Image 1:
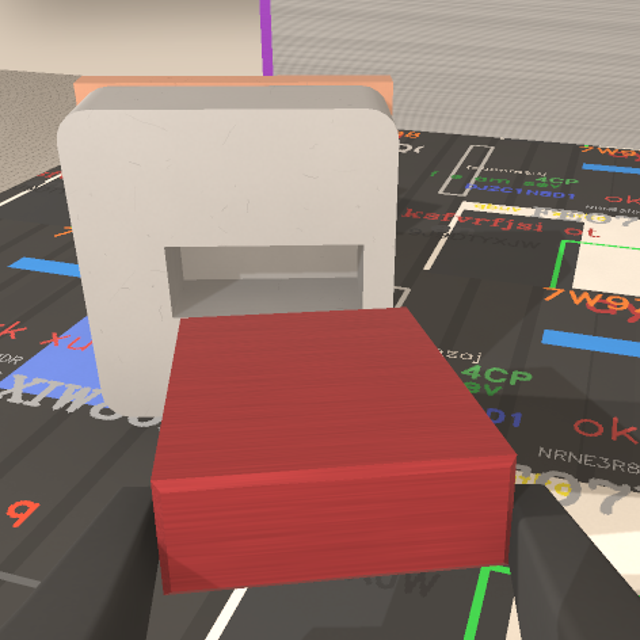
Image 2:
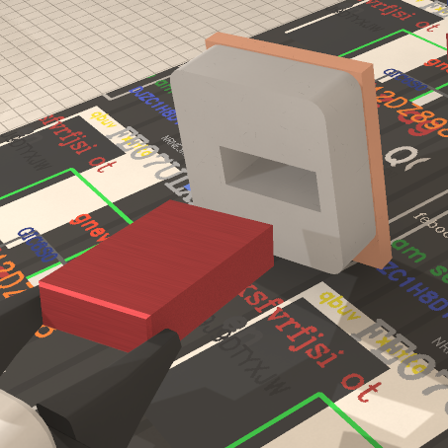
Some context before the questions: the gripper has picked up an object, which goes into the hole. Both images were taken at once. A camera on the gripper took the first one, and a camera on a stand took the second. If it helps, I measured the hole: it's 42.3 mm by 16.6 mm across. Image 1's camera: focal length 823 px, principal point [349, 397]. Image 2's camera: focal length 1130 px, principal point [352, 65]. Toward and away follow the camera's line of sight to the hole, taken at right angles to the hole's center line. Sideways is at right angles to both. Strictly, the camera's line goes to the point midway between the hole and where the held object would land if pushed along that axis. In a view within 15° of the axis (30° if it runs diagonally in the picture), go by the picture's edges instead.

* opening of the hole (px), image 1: [266, 281]
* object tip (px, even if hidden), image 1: [296, 349]
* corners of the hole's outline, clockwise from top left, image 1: [164, 247], [363, 244], [362, 314], [172, 317]
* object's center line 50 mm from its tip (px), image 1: [327, 474]
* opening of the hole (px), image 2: [269, 178]
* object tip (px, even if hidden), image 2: [222, 230]
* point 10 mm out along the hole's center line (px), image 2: [251, 192]
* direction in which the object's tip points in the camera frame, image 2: [0.47, -0.28, 0.83]
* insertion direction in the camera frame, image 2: [0.54, -0.43, 0.73]
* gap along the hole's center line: 34.1 mm
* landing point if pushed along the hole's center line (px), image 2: [283, 178]
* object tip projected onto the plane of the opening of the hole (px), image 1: [297, 274]
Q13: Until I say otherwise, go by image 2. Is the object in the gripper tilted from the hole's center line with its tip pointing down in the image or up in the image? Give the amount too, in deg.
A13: down, 4°
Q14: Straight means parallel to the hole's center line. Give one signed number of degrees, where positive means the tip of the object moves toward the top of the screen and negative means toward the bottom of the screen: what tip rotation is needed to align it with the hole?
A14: 4
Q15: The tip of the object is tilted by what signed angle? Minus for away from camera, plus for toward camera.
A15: -11°
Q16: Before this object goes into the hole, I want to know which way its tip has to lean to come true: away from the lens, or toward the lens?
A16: Toward the lens
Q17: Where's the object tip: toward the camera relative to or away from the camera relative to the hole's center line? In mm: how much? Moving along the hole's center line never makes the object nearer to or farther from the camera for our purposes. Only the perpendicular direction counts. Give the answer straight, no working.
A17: toward, 6.0 mm
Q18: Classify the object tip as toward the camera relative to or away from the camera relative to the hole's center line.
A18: toward
